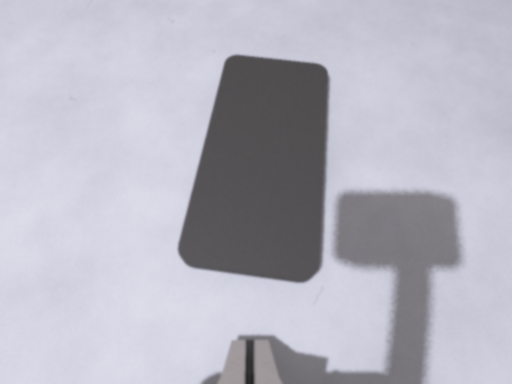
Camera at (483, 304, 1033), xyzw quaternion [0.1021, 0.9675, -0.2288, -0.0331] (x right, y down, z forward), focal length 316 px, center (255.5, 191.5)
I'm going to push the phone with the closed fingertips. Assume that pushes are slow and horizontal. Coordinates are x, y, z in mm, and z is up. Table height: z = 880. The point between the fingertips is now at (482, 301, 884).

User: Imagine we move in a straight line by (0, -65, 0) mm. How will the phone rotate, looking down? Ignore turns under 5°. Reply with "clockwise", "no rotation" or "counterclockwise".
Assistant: clockwise

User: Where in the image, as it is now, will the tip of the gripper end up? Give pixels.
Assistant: (224, 206)

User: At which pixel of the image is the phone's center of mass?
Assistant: (263, 150)
